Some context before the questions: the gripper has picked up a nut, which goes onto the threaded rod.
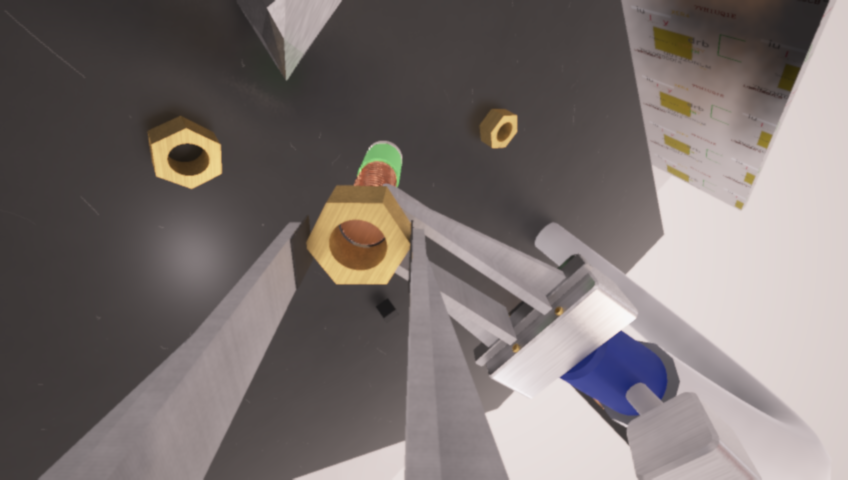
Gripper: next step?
It's lined up and straight, so guide it straight on.
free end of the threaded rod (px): (364, 223)
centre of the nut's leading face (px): (364, 224)
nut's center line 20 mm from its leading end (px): (358, 245)
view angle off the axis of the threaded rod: 26.9 deg
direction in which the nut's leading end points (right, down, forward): [-0.01, -0.47, 0.88]
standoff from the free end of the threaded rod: 0.04 cm
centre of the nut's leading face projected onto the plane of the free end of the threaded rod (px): (364, 224)
